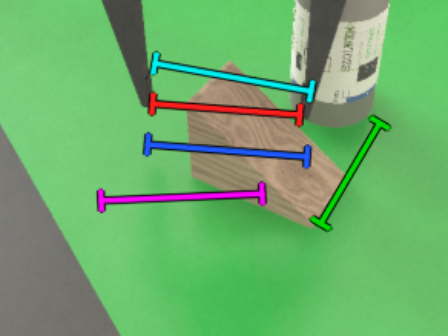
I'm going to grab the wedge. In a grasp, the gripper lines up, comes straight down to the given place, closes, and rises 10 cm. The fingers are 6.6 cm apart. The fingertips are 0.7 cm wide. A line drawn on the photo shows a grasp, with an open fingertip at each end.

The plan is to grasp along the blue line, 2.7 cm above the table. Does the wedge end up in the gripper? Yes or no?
No
